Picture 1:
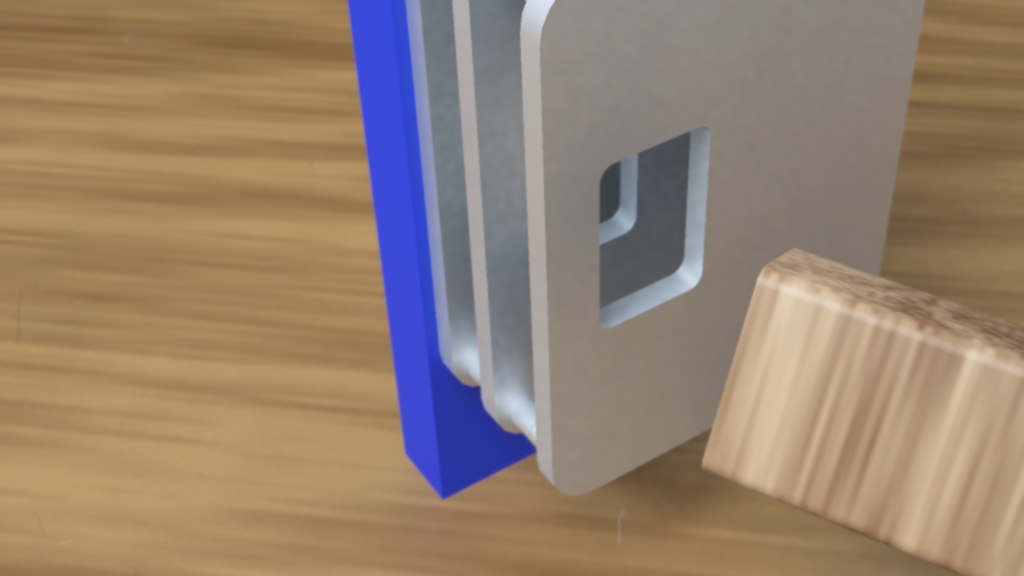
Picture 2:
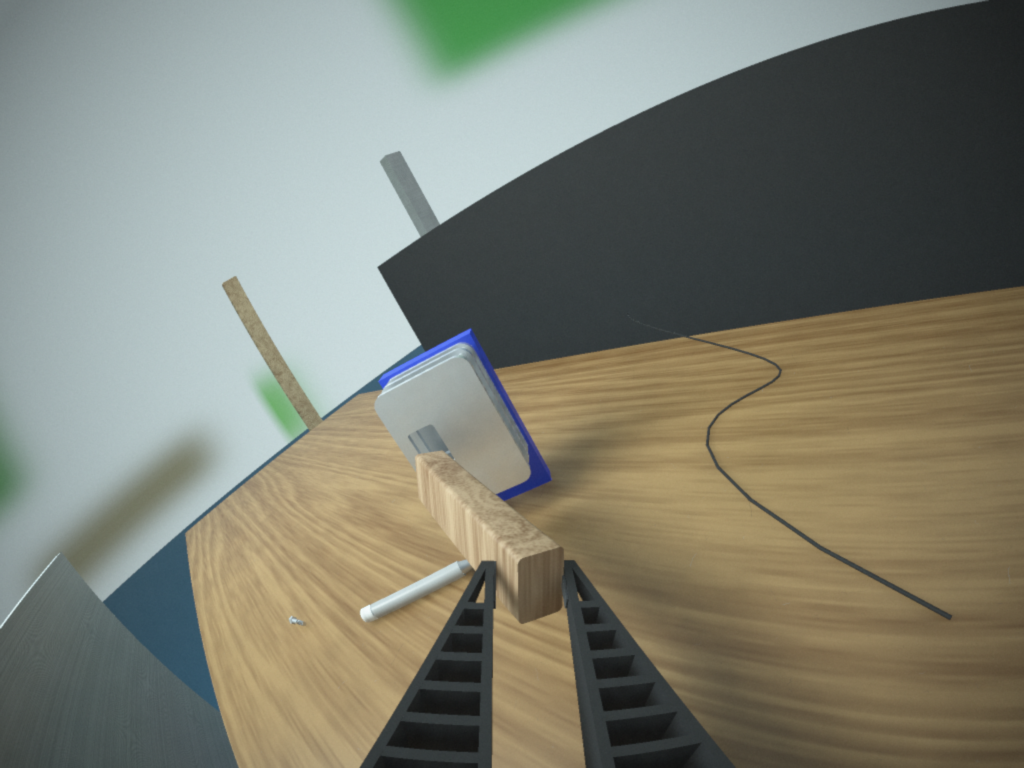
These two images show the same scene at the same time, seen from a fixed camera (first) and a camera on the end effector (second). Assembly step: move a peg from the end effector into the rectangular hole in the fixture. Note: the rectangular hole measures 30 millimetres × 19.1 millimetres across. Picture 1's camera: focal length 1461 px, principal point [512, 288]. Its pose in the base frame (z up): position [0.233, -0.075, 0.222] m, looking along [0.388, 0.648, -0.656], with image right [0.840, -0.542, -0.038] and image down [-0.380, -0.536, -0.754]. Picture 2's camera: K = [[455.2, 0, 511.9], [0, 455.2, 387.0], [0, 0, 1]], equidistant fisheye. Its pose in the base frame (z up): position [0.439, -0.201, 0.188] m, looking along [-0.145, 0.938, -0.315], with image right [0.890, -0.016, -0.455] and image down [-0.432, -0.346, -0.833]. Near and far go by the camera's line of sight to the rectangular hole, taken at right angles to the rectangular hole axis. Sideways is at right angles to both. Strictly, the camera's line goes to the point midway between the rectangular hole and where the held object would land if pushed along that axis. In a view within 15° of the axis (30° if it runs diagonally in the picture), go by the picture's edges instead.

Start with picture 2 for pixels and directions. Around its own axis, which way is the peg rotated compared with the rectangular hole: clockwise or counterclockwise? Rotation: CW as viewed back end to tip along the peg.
Clockwise

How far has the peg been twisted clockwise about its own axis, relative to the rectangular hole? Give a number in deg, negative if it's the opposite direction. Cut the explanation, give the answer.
28

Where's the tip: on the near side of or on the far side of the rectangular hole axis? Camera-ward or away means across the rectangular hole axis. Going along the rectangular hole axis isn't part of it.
Far side

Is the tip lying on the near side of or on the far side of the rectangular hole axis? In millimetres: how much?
Far side, 5 mm

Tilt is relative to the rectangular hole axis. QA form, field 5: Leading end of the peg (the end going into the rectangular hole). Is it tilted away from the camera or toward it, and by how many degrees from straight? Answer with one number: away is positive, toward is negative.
19°

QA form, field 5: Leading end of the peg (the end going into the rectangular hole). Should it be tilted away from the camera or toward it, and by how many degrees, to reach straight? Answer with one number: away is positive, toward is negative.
-19°

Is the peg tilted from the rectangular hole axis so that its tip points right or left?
Left

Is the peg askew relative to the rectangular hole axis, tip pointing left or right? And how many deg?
Left, 21 degrees
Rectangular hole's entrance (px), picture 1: [653, 230]
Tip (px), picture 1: [749, 357]
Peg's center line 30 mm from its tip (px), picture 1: [964, 438]
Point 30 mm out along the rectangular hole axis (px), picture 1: [792, 348]
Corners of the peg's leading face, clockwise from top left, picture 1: [760, 267], [798, 245], [739, 436], [698, 473]
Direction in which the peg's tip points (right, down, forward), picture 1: [-0.87, -0.33, 0.36]
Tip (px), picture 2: [431, 475]
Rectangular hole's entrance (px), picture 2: [431, 448]
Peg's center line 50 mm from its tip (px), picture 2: [461, 507]
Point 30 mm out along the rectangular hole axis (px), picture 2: [423, 472]
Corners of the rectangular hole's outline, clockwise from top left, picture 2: [406, 435], [431, 423], [455, 460], [430, 472]
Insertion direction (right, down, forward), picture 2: [-0.02, -0.35, 0.94]
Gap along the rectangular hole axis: 22 mm
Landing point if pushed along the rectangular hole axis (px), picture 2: [436, 457]
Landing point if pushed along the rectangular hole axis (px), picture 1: [650, 270]

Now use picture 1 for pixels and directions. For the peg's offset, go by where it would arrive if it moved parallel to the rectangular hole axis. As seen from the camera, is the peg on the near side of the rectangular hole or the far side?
far

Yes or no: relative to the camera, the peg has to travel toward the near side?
Yes
